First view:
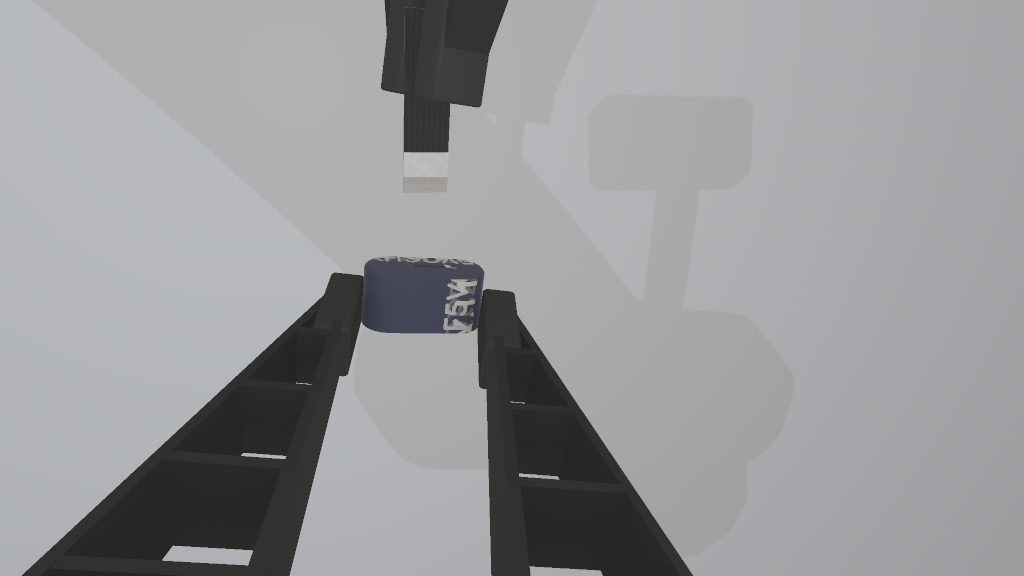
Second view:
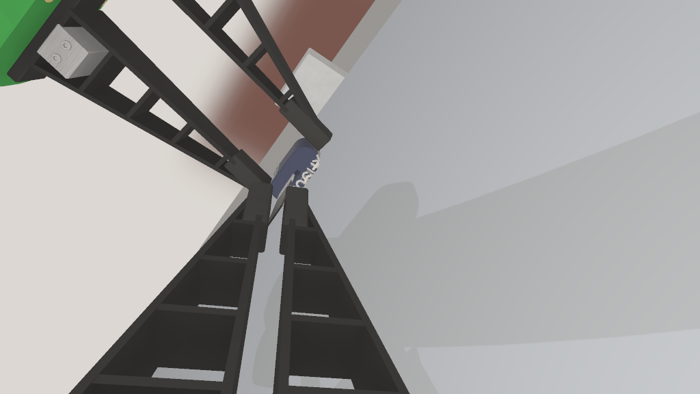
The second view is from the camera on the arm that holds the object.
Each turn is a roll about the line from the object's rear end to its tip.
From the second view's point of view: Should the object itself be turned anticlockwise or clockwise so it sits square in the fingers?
Anticlockwise
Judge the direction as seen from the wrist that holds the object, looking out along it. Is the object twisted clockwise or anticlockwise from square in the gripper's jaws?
Clockwise
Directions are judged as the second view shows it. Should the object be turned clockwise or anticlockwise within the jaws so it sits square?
Anticlockwise
